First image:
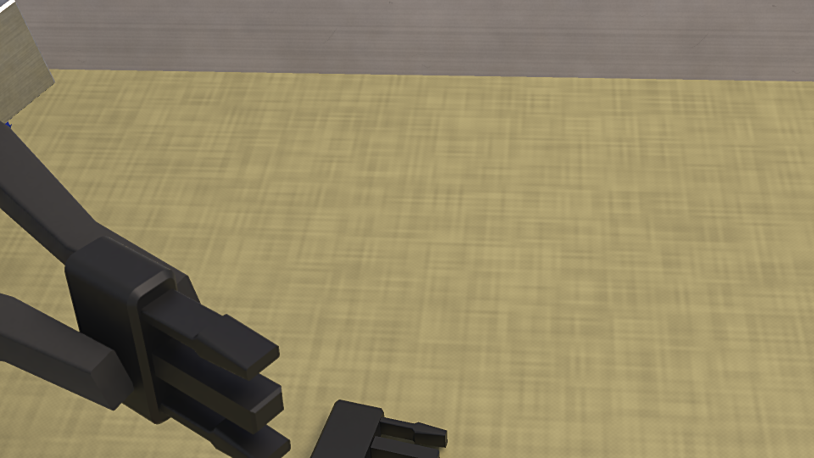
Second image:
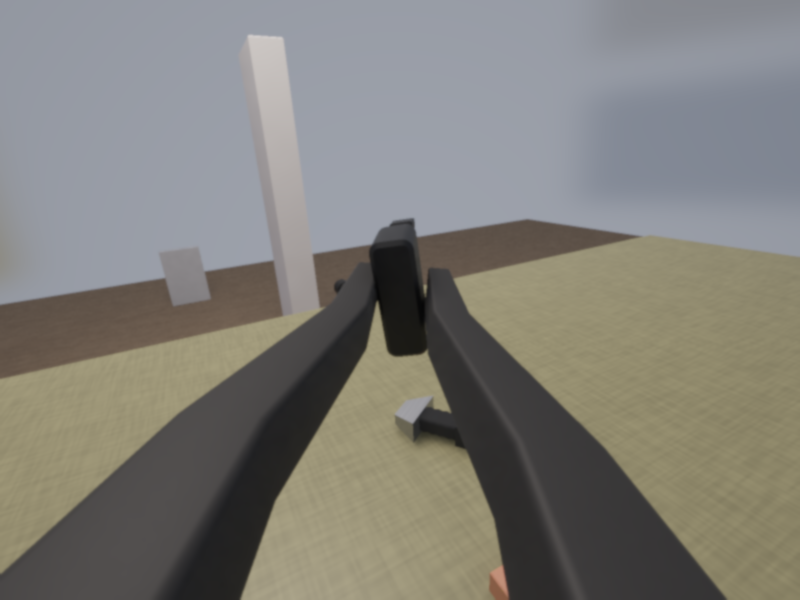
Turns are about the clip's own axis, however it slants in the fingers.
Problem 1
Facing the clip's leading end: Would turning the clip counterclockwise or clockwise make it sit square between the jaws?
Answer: Counterclockwise

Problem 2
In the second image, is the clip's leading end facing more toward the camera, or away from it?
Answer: Away

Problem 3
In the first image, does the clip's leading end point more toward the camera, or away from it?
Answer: Toward

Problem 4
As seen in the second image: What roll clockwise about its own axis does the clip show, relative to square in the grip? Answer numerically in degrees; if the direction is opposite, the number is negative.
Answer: -13

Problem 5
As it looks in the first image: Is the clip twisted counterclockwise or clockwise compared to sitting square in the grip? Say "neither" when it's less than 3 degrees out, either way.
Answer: Clockwise
